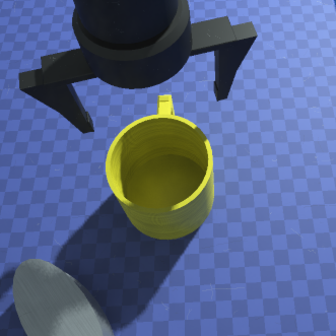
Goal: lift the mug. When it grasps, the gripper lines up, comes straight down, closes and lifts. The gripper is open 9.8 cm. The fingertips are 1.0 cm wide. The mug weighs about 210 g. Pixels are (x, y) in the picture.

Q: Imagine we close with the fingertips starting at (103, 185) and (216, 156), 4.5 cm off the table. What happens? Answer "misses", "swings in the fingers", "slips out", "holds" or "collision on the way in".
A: holds
